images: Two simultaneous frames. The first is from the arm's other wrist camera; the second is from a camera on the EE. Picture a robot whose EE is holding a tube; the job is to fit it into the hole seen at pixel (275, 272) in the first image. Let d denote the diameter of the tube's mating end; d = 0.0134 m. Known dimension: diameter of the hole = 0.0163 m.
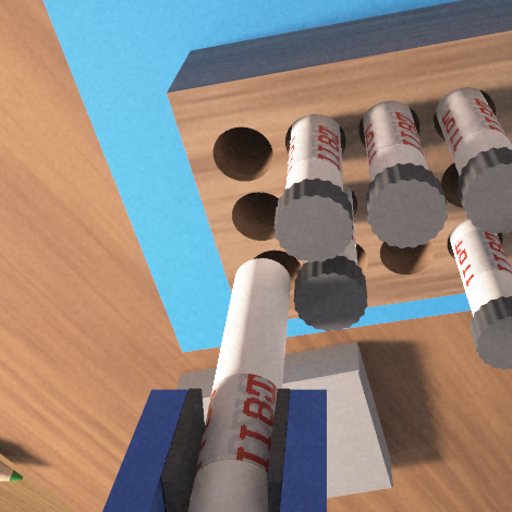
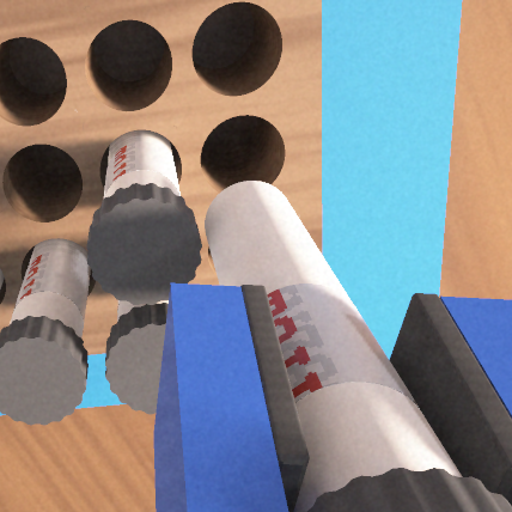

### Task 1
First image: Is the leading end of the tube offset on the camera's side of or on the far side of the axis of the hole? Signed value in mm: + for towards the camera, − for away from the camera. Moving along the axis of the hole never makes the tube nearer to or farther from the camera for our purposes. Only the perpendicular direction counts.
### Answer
21
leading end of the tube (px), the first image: [263, 278]
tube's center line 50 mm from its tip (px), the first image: [239, 446]
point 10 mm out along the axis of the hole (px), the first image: [273, 293]
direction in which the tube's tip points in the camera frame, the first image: [0.00, -0.52, 0.86]
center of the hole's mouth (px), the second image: [237, 50]
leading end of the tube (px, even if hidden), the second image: [247, 220]
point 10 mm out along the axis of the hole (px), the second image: [244, 57]
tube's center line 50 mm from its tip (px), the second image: [323, 395]
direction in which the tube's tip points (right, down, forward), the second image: [0.06, -0.46, 0.88]
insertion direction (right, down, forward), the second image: [0.07, -0.46, 0.89]
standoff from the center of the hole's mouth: 32 mm
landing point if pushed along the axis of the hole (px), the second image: [224, 165]
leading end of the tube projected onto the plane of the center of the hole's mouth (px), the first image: [271, 211]
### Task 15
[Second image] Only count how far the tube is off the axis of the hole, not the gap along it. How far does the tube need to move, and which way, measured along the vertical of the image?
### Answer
21 mm toward the top
